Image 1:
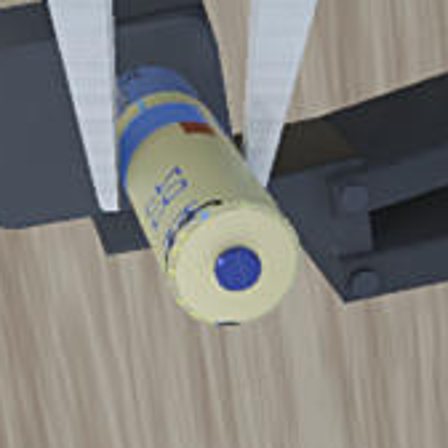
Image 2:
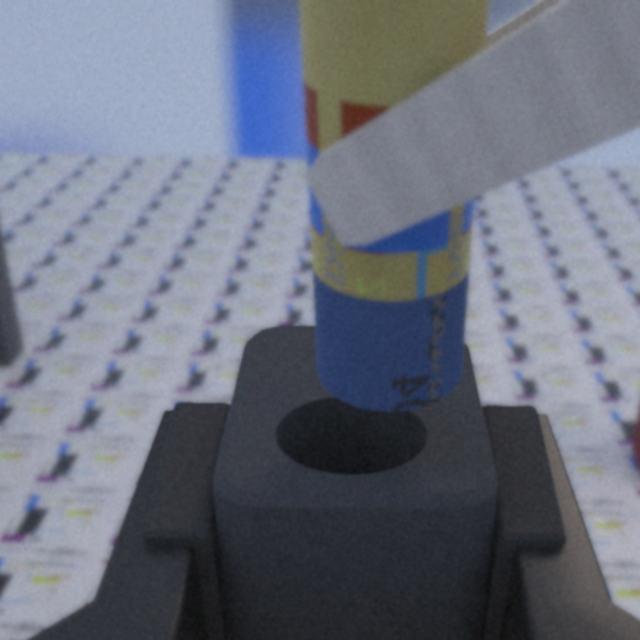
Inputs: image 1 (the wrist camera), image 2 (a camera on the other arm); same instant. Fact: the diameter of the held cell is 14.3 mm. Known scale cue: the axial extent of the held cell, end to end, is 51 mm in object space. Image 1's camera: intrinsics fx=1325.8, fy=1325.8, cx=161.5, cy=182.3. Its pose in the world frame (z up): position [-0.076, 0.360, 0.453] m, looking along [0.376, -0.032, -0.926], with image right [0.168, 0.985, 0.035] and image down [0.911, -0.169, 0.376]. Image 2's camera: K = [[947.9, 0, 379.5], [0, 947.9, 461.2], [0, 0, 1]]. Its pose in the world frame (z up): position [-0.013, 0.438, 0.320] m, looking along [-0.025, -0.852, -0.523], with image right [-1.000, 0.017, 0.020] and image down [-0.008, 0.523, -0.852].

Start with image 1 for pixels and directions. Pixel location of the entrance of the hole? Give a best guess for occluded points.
(148, 122)

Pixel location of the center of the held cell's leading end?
(148, 114)

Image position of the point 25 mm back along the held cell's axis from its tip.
(186, 179)

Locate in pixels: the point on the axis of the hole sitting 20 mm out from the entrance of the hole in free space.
(156, 172)

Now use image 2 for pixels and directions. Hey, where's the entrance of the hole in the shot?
(351, 432)

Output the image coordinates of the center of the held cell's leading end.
(389, 370)

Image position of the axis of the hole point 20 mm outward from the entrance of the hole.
(352, 244)

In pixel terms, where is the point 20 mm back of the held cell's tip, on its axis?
(392, 175)

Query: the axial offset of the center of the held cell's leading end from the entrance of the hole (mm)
7.4 mm

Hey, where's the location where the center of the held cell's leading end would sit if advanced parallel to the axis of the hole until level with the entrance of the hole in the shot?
(387, 434)

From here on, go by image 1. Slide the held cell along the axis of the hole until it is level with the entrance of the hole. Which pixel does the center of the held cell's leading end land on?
(145, 98)

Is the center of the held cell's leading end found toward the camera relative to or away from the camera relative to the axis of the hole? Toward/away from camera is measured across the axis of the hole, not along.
Toward

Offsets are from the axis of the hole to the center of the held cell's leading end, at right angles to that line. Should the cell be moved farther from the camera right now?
Yes

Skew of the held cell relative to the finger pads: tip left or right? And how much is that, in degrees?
Left, 12°

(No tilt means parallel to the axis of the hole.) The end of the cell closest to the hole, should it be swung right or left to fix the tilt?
It should be swung right.

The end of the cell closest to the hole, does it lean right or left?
It leans left.
